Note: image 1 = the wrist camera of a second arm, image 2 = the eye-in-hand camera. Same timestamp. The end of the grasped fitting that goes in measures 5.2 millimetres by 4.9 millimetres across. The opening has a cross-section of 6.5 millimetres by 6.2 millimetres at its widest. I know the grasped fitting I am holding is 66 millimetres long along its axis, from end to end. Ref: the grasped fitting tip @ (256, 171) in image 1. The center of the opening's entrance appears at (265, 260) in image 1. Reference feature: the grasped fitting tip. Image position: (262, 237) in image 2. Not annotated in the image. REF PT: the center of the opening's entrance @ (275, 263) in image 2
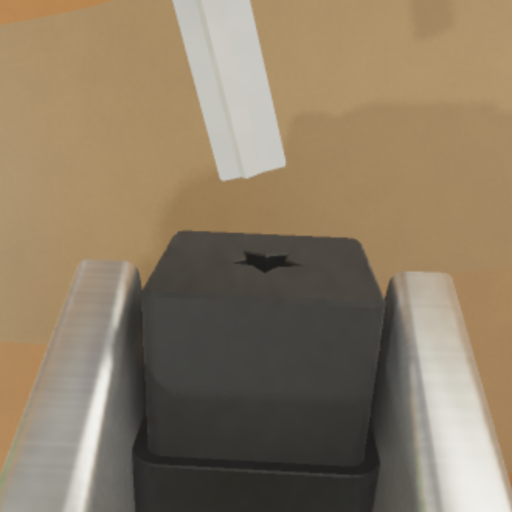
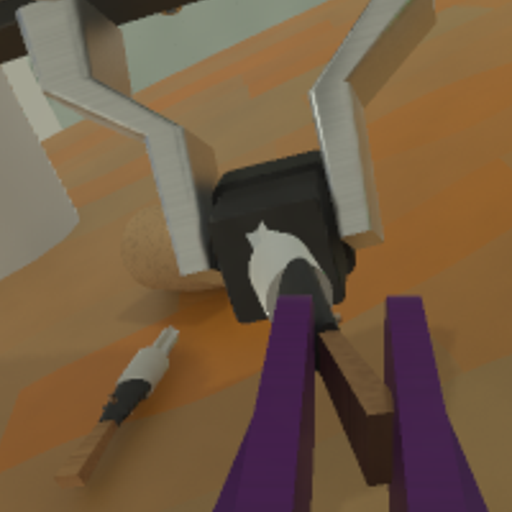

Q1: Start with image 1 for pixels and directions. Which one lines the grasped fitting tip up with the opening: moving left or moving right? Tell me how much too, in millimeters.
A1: 1 mm right

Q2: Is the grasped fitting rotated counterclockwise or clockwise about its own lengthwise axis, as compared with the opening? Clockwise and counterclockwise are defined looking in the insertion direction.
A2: clockwise

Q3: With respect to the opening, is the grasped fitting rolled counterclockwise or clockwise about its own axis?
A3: clockwise

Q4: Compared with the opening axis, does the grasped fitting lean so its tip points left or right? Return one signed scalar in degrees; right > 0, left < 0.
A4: 17

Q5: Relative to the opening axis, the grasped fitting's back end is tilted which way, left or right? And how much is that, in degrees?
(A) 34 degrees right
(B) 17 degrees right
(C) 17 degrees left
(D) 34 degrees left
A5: C

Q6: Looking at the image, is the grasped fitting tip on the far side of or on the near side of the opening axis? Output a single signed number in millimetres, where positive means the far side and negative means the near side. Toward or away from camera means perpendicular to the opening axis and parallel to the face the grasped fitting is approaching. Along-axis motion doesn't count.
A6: -8

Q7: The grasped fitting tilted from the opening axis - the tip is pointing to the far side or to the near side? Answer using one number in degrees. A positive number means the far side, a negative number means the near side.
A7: -2

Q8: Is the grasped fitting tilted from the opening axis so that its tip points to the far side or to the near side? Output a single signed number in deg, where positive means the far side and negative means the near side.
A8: -2
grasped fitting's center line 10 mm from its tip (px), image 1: (220, 22)
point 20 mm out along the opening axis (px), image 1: (277, 8)
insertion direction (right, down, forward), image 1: [-0.03, 0.88, 0.47]
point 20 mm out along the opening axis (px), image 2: (263, 313)
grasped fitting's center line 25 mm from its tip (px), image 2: (296, 295)
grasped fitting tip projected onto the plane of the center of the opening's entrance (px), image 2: (268, 218)
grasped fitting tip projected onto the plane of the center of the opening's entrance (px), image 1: (251, 288)
